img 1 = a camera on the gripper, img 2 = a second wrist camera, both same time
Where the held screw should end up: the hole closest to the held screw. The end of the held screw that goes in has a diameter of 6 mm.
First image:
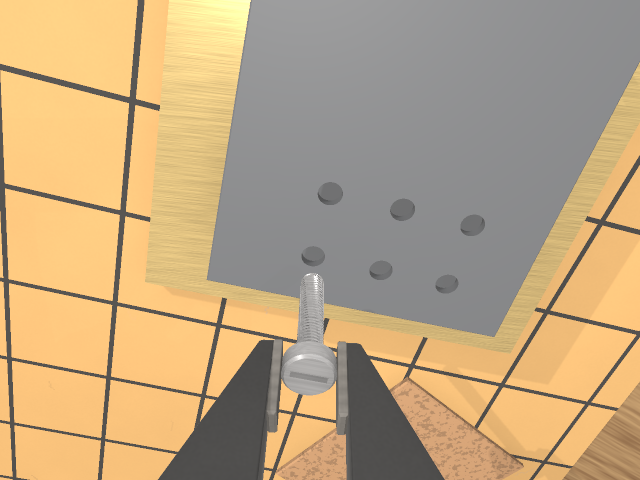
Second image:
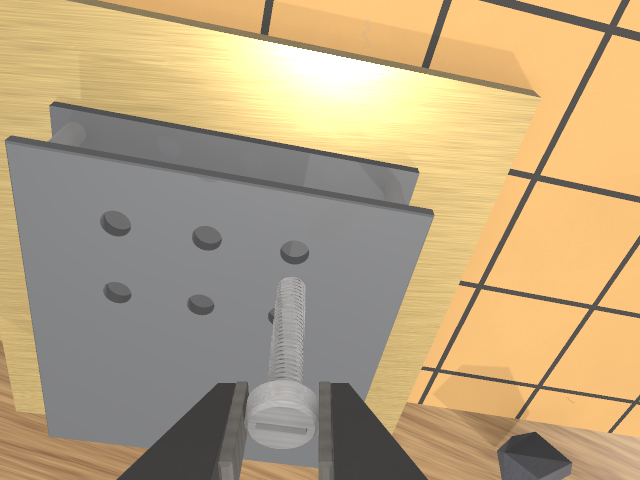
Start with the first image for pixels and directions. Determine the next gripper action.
It's lined up and straight, so push it straight in.

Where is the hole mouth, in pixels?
(313, 256)

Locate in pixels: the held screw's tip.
(312, 282)

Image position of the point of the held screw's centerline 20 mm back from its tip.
(310, 332)

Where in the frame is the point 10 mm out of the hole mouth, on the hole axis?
(312, 276)

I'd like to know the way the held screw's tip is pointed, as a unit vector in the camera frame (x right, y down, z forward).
[0.01, -0.50, 0.87]

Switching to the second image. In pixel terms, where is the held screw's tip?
(291, 287)

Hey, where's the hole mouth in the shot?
(294, 252)

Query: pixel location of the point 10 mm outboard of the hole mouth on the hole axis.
(292, 280)

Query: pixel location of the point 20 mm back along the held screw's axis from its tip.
(286, 360)

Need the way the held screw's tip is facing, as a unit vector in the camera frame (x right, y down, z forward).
[0.00, -0.56, 0.83]

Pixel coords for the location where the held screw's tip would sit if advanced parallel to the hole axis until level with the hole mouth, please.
(294, 252)

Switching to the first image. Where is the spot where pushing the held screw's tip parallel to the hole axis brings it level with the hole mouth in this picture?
(313, 256)
